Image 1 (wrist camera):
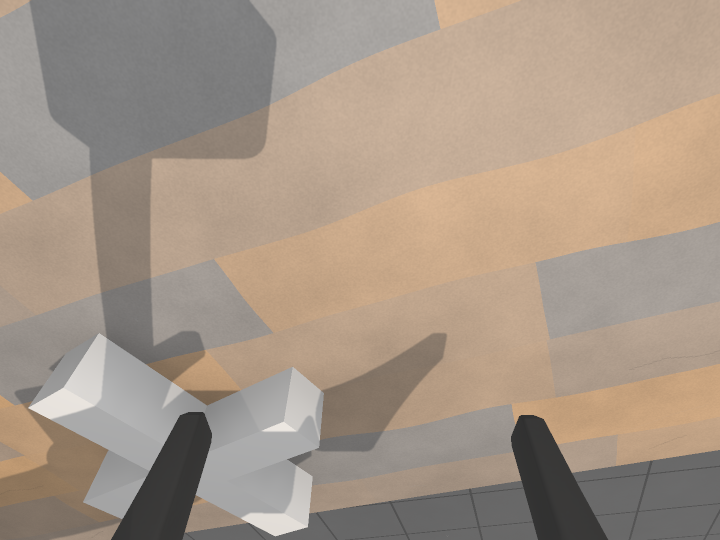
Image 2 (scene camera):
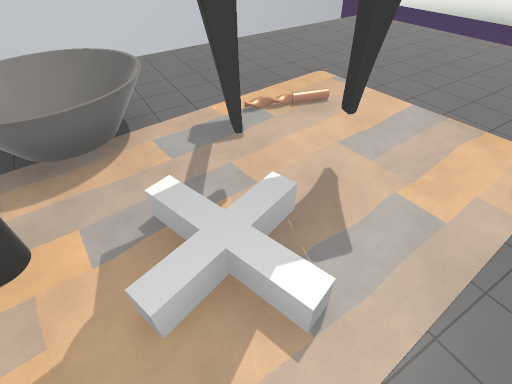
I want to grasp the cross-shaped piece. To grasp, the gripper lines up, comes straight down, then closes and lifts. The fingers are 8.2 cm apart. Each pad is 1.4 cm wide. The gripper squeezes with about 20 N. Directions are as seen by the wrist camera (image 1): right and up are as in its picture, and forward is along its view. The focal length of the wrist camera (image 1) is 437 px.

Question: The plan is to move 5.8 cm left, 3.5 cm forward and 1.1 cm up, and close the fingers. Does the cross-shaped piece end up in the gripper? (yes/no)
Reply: no

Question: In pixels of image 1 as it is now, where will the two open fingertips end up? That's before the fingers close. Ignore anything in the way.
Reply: (77, 357) and (312, 359)

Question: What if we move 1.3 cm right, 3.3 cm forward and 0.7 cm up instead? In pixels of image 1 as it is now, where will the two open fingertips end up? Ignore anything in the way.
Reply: (279, 371) and (519, 373)

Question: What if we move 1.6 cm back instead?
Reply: (184, 447) and (539, 451)

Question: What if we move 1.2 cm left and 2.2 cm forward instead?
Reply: (194, 399) and (452, 402)

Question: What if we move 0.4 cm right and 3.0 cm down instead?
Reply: (222, 536) and (528, 539)

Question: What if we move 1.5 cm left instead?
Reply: (152, 423) and (458, 427)
